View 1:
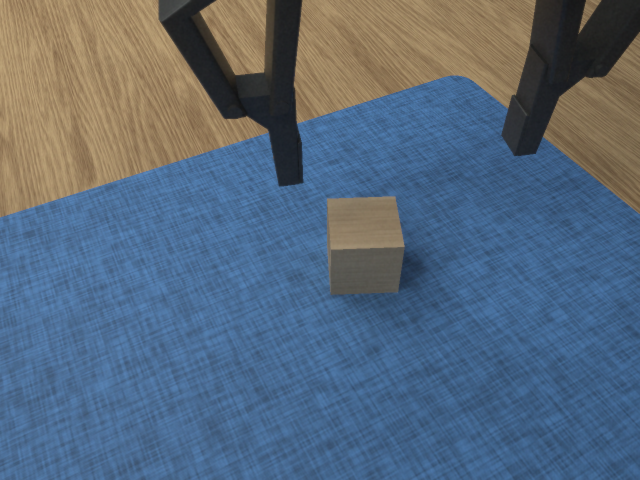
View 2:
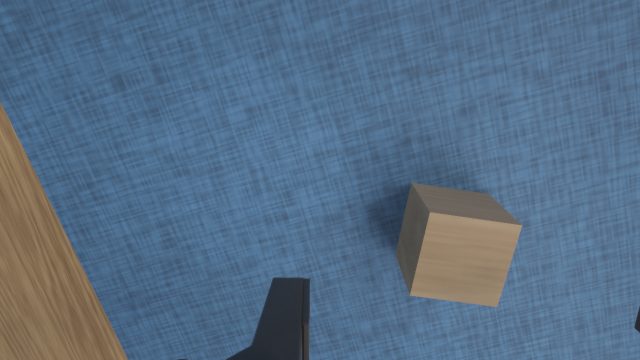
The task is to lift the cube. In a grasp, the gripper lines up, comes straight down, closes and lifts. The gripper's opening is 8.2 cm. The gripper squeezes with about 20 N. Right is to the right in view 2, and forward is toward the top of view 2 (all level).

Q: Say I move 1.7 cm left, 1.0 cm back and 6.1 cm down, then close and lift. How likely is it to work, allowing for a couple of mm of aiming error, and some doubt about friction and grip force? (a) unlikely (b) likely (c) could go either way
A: a

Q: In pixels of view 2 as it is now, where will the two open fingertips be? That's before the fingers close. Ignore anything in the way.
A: [267, 237] and [484, 239]

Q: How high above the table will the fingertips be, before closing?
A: 1.4 cm
